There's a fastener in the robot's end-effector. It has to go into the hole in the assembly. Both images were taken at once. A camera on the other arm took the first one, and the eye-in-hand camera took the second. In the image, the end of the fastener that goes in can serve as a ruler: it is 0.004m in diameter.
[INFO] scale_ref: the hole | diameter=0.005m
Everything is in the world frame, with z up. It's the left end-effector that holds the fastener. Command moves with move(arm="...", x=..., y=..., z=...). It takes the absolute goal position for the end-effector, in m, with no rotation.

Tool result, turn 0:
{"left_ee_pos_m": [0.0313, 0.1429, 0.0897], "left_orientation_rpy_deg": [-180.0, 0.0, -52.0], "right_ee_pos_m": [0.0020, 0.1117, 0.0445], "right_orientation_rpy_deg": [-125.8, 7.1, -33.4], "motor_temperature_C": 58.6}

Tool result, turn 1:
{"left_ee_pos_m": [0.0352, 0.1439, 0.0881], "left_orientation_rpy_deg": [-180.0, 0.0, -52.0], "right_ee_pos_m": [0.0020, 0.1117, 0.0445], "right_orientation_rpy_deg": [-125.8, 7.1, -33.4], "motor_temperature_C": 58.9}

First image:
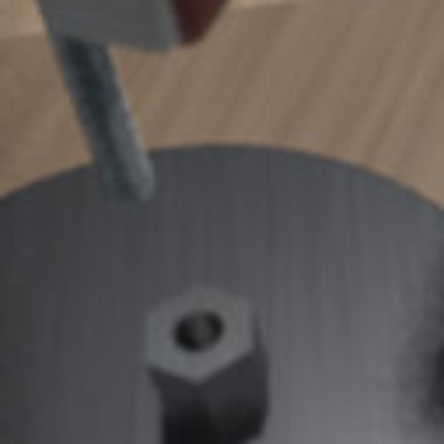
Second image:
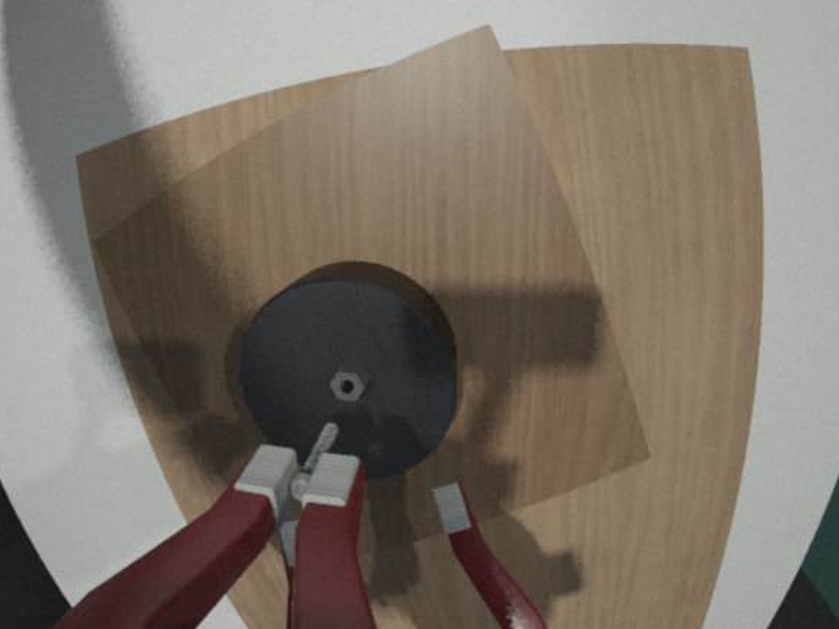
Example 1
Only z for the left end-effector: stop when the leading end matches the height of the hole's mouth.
move(arm="left", x=0.0352, y=0.1439, z=0.0660)
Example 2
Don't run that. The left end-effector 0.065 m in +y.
move(arm="left", x=0.0352, y=0.2089, z=0.0881)
